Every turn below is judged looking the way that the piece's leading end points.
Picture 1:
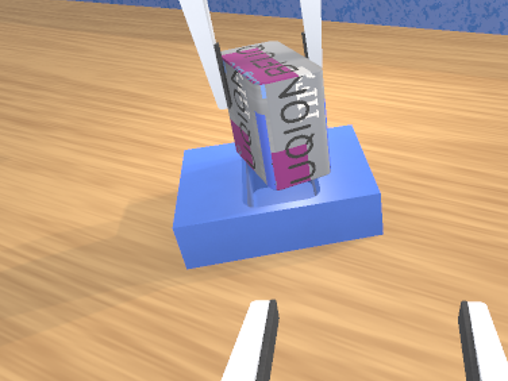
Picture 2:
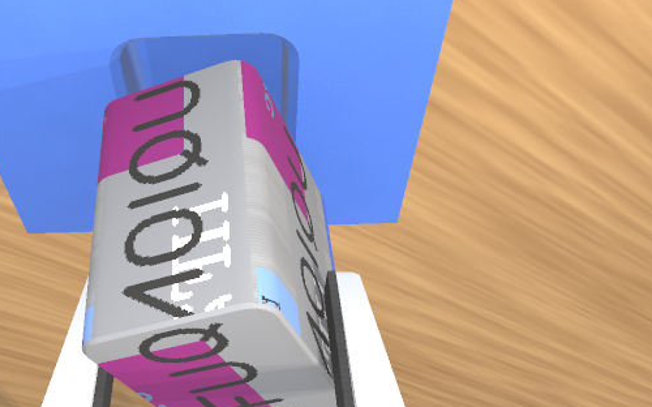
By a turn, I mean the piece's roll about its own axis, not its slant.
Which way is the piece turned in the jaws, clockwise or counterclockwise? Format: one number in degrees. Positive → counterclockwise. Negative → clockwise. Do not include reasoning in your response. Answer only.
+23

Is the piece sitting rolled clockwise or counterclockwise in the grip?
counterclockwise

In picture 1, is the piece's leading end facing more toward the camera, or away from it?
away
